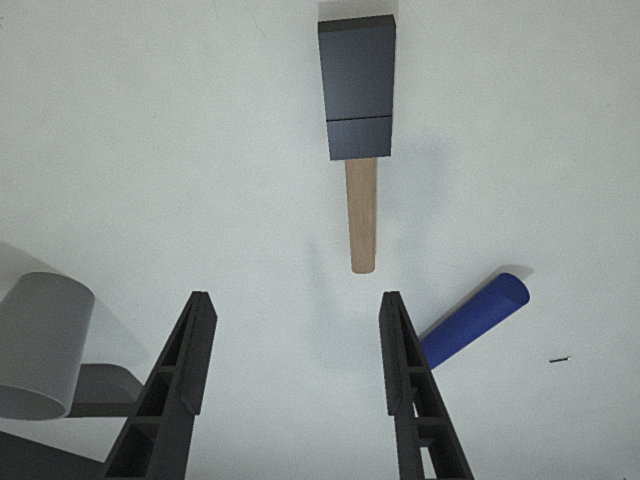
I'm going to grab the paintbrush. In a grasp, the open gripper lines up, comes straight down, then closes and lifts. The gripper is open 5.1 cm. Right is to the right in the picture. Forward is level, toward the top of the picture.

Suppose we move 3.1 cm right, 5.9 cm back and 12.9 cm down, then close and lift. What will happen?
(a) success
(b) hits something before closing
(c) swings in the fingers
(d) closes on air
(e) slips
a

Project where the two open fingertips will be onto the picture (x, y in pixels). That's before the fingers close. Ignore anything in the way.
[318, 172] and [401, 172]

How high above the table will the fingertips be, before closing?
0.4 cm

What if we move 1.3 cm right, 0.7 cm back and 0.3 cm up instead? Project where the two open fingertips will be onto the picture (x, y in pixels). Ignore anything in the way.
[257, 323] and [419, 323]

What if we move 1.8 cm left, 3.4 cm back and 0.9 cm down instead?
[187, 329] and [321, 329]

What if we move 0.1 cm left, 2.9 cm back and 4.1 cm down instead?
[241, 256] and [361, 256]
